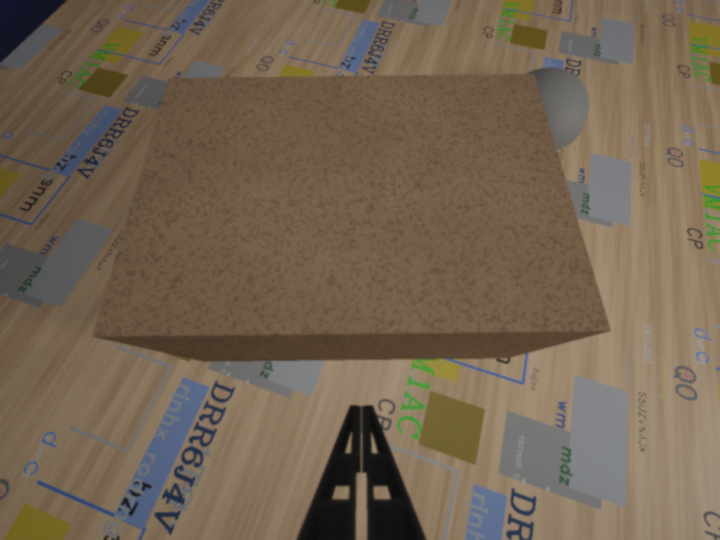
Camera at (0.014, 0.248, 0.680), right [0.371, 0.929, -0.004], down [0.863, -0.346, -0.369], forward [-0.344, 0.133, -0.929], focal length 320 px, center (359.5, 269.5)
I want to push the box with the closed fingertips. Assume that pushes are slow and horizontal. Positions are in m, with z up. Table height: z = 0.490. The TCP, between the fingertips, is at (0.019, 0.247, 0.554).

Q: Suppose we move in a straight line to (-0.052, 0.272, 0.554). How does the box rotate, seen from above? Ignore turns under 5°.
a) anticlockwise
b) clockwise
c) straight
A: c
